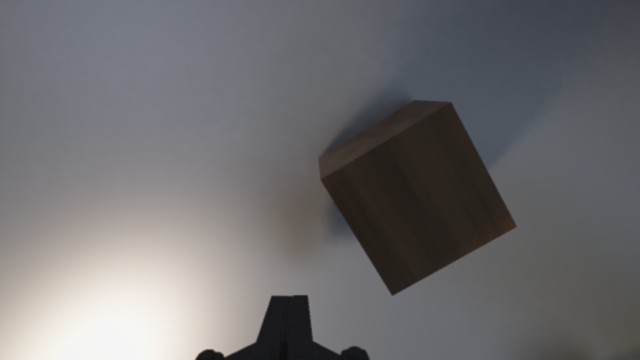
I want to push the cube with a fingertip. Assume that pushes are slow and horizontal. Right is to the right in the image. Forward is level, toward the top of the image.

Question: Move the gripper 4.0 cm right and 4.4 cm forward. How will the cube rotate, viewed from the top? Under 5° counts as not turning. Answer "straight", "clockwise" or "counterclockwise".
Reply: straight

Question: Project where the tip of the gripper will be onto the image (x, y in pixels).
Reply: [396, 206]

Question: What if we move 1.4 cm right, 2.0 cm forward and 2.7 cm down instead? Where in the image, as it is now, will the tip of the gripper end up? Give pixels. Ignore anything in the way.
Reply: [324, 243]

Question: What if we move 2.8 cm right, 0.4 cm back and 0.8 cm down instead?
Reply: [359, 312]
